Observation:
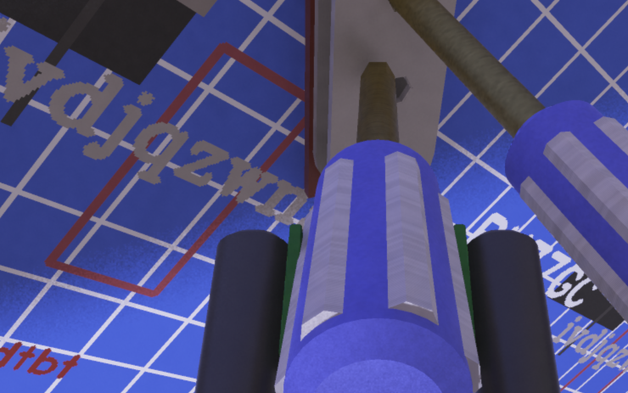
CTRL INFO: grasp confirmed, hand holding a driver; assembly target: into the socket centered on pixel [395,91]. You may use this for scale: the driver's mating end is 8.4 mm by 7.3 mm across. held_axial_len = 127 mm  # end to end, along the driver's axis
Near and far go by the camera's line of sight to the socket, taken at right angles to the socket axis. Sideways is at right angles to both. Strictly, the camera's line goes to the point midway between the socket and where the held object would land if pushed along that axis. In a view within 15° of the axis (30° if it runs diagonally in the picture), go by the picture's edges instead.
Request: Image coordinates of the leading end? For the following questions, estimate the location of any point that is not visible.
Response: [377, 75]
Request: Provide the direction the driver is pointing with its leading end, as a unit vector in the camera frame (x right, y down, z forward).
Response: [0.00, -0.44, 0.90]
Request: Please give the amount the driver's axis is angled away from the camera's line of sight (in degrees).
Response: 16°
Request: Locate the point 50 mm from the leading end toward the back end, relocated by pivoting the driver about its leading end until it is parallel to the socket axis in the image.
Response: [479, 202]
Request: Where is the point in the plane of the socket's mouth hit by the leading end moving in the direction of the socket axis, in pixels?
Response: [373, 69]
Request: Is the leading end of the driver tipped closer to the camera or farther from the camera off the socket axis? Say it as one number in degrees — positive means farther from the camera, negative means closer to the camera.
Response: 29
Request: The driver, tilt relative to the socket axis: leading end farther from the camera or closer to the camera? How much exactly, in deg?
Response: Farther, 29°
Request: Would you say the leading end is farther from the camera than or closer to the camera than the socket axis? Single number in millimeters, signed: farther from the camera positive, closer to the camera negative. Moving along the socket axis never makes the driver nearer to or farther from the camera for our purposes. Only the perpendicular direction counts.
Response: -11
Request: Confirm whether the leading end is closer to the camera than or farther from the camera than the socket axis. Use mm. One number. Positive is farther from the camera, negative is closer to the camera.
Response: -11
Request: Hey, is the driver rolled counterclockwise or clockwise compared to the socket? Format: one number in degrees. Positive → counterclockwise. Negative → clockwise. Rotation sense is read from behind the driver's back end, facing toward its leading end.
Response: 0
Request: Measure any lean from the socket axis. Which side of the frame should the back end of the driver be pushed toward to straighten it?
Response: Right
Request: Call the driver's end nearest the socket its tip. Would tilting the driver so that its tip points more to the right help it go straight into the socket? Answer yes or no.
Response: no
